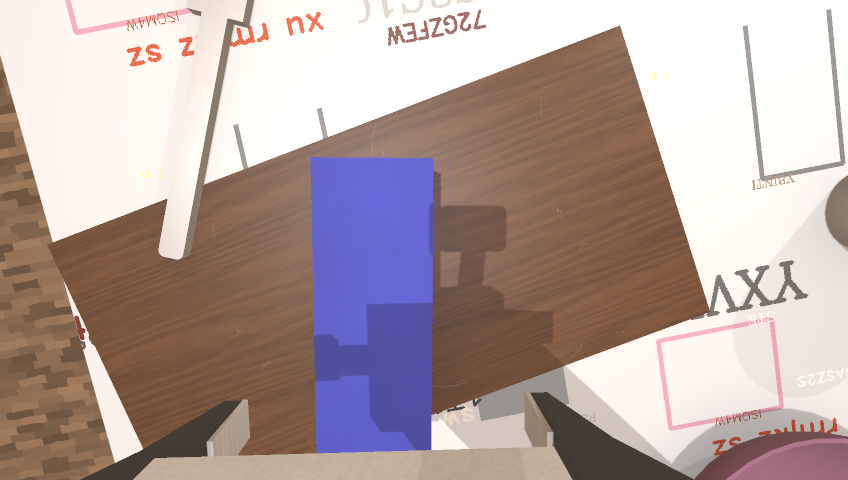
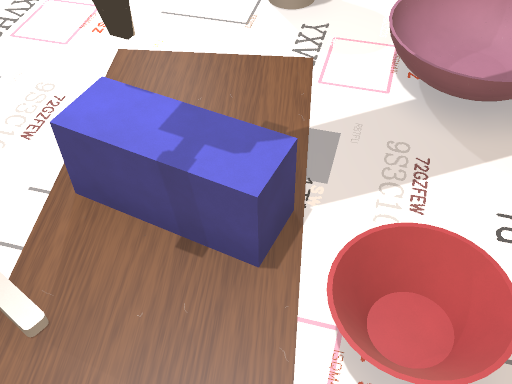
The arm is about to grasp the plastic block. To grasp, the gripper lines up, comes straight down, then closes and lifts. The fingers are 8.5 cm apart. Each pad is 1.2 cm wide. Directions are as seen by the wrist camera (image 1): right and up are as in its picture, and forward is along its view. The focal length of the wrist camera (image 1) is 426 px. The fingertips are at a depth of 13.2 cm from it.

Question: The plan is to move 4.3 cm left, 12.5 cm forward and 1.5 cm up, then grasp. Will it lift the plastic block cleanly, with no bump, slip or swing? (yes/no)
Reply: no

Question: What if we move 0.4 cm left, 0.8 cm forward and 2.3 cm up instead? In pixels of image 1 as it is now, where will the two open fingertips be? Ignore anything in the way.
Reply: (248, 336) and (507, 330)

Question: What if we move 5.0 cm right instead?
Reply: (413, 418) and (686, 410)

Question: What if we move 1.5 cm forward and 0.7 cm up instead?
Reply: (267, 378) and (513, 371)

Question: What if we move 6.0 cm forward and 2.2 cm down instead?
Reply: (303, 412) and (493, 407)
